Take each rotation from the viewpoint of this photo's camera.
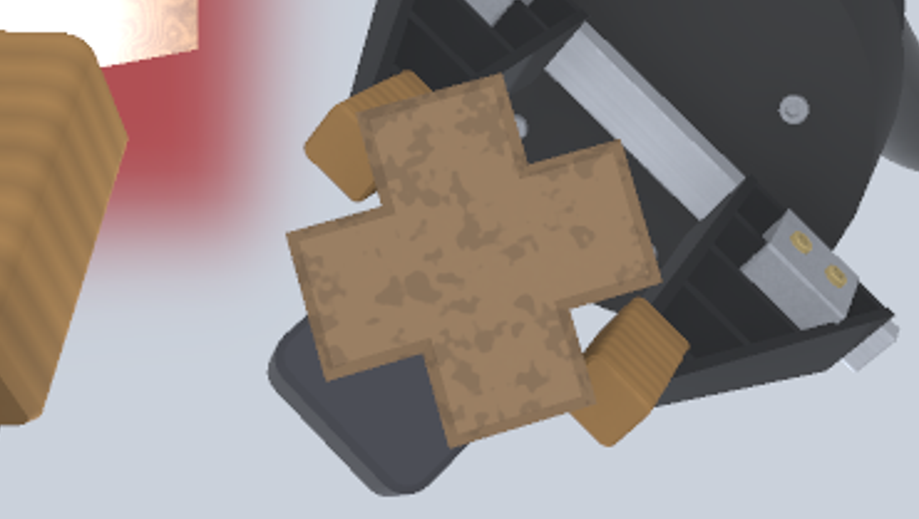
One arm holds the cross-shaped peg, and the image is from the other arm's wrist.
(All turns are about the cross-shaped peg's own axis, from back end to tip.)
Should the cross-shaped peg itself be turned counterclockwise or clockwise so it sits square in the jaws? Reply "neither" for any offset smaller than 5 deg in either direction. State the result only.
counterclockwise
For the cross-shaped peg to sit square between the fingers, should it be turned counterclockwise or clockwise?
counterclockwise
